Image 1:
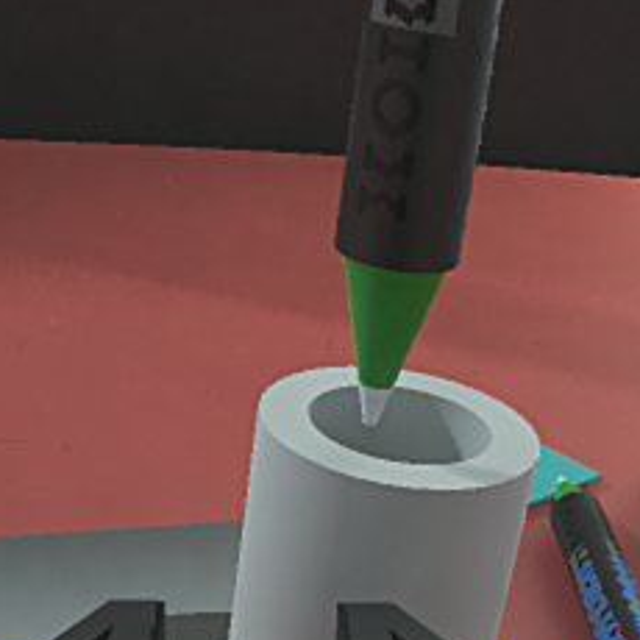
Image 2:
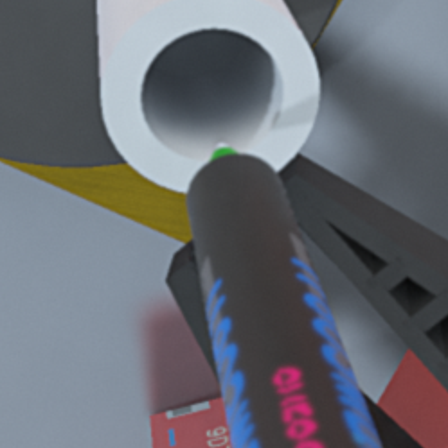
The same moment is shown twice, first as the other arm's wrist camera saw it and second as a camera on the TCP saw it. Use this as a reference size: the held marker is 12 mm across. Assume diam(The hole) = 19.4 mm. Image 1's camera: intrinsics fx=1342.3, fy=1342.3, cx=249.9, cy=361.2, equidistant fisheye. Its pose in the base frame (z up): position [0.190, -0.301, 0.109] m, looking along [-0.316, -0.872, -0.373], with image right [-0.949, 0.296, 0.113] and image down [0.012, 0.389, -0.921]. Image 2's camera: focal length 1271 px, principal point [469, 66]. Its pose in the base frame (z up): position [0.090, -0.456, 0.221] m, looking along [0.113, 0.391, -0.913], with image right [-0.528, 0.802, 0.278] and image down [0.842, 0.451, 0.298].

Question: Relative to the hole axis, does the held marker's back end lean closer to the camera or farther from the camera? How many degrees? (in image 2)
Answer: 0.0 deg
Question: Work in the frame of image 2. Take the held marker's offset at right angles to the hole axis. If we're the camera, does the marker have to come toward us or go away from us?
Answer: toward us
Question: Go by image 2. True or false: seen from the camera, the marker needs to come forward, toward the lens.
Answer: True
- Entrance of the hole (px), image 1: [400, 422]
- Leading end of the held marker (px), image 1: [369, 423]
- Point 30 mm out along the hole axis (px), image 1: [446, 139]
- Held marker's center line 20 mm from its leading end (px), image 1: [400, 229]
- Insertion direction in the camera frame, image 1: [-0.11, 0.92, 0.37]
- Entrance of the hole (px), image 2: [213, 95]
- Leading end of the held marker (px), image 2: [221, 147]
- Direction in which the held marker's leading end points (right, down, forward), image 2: [-0.28, -0.30, 0.91]
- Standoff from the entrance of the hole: 2.1 mm
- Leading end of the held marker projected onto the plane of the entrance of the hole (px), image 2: [219, 141]
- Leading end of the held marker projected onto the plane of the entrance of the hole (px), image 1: [366, 442]
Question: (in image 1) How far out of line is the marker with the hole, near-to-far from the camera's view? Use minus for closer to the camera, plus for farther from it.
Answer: -6.2 mm
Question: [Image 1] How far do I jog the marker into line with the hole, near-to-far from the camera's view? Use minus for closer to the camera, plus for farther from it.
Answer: +6.2 mm
